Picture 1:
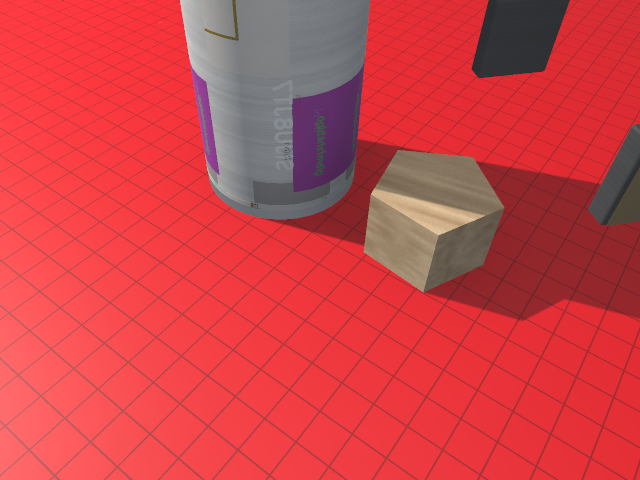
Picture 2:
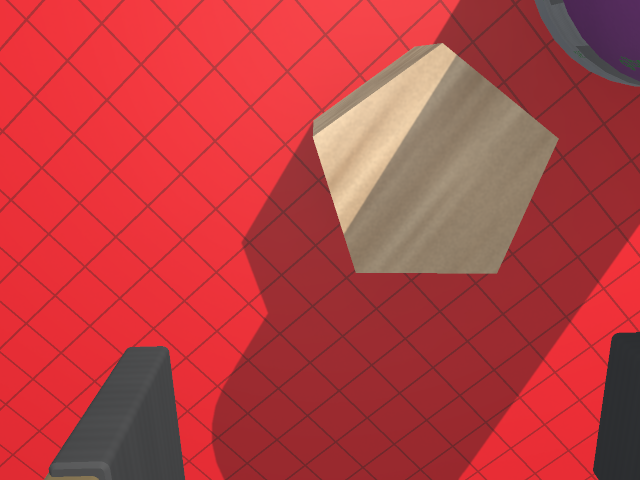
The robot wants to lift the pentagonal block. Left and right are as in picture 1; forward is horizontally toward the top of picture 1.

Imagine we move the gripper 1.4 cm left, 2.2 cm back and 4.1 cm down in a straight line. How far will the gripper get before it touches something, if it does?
About 3.4 cm
